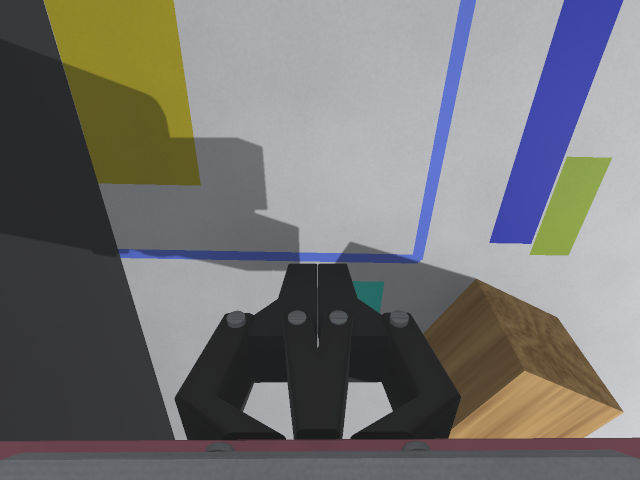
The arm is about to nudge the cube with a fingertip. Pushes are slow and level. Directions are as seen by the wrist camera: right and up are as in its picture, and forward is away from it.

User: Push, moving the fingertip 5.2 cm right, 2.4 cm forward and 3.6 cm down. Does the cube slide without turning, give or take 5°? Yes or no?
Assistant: No
